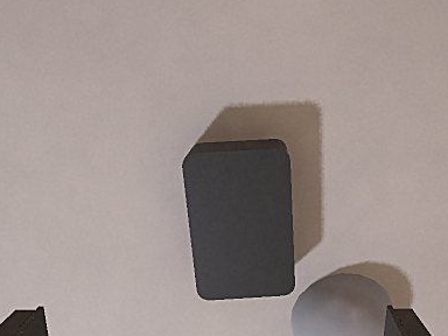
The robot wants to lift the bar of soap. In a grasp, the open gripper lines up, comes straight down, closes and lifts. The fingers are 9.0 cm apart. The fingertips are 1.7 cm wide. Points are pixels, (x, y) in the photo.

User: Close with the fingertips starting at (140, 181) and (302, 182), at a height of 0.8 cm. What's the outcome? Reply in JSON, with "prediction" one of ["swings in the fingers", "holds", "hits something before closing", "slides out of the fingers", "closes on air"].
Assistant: {"prediction": "holds"}
